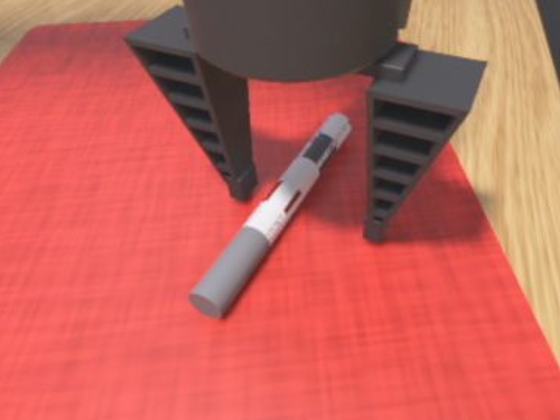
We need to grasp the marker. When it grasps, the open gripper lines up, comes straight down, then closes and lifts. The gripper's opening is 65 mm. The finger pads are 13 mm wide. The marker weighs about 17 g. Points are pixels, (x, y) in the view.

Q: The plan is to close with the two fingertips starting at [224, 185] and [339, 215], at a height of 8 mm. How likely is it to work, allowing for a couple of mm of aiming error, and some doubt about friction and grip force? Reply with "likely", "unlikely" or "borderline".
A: borderline
